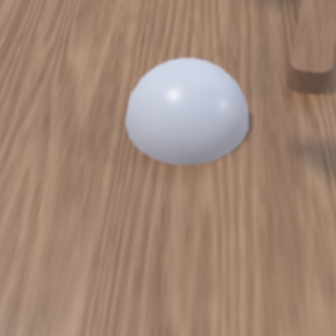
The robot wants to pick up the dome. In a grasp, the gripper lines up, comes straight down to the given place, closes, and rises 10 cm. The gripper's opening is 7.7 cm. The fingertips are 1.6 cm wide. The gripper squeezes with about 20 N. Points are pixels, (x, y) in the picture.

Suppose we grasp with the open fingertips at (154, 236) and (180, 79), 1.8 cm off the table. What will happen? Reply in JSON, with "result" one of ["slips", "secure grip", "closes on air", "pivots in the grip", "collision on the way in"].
{"result": "collision on the way in"}
